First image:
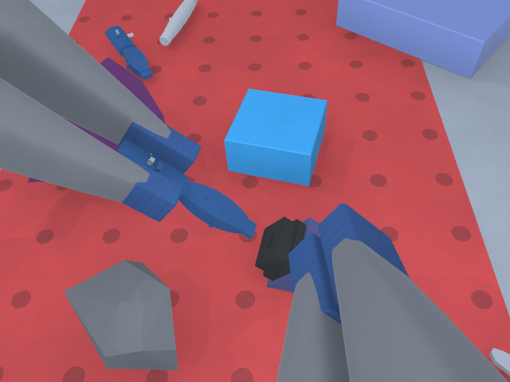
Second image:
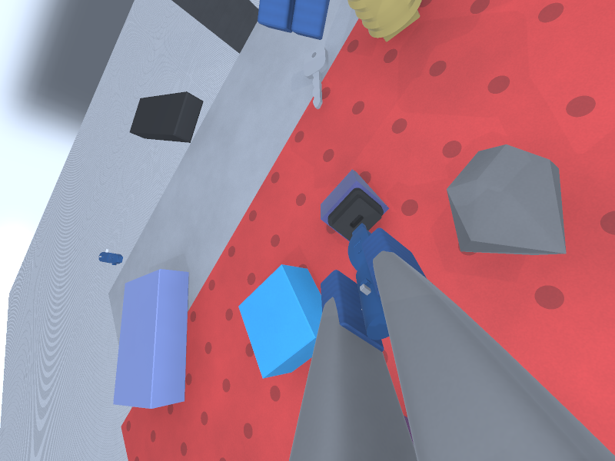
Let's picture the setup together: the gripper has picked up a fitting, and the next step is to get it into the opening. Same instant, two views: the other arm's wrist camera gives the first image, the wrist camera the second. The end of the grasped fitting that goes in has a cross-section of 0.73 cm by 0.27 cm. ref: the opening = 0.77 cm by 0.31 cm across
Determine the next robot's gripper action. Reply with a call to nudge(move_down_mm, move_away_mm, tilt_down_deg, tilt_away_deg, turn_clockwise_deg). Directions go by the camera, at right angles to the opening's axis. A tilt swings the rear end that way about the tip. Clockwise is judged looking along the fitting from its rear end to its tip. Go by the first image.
nudge(0.0, 0.1, 0, 0, 0)

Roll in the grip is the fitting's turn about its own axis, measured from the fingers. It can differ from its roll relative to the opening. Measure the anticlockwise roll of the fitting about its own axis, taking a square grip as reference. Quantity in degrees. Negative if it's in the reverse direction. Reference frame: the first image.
0
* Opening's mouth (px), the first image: (270, 241)
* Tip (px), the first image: (253, 231)
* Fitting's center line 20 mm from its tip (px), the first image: (215, 208)
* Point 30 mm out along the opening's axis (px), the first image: (213, 208)
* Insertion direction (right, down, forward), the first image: [0.80, 0.50, 0.33]
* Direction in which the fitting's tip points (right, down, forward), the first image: [0.80, 0.50, 0.33]
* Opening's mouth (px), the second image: (356, 221)
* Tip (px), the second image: (358, 229)
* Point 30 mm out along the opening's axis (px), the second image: (364, 250)
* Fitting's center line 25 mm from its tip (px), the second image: (365, 255)
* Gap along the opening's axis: 9.2 mm
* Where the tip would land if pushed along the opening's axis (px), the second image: (356, 221)
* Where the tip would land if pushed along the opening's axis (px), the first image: (270, 241)

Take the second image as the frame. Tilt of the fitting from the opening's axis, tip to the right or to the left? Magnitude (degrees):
0 degrees
